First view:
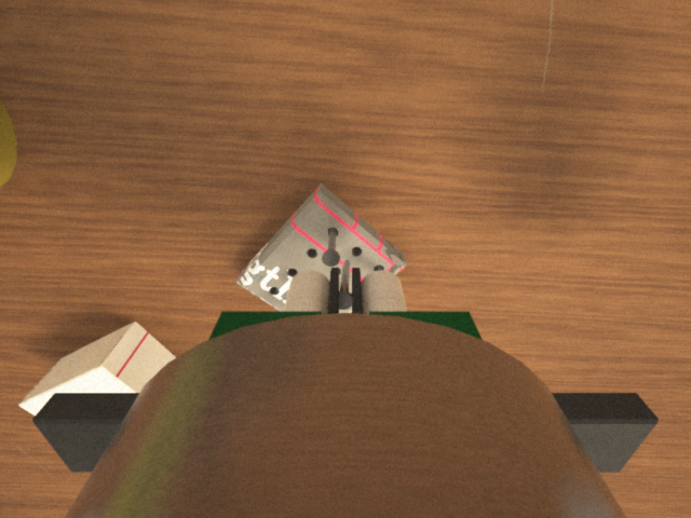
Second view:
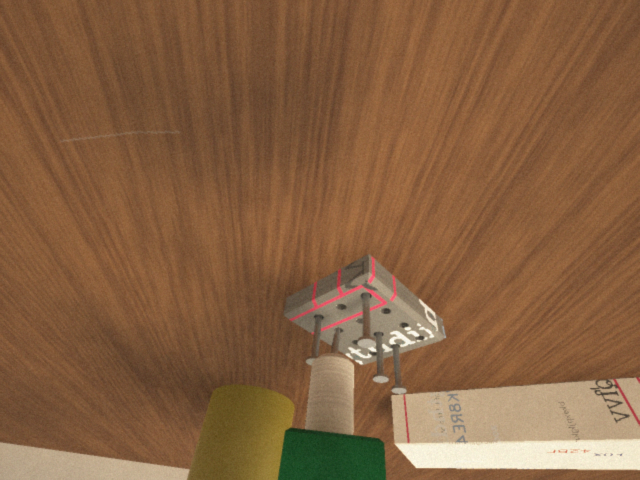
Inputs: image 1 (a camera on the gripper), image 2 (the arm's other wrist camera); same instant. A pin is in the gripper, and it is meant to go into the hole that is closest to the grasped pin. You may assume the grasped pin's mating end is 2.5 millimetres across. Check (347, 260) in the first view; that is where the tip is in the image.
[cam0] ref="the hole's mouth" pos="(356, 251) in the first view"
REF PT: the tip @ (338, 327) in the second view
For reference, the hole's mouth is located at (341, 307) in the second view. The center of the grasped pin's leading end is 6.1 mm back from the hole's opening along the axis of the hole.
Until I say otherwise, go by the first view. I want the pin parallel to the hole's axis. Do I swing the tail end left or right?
right

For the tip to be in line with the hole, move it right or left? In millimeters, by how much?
right, 3 mm

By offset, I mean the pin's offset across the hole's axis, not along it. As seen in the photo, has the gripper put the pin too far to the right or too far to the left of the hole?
It has put it too far to the left.

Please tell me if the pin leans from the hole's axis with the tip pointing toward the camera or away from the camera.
away
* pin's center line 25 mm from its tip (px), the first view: (343, 297)
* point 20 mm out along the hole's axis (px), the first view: (358, 283)
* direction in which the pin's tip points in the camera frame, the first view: [0.05, -0.41, 0.91]
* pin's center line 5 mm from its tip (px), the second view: (336, 339)
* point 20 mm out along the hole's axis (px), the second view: (338, 359)
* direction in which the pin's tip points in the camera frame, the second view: [0.21, -0.70, 0.68]
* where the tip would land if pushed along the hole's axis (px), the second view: (339, 312)
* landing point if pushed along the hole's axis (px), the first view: (347, 251)
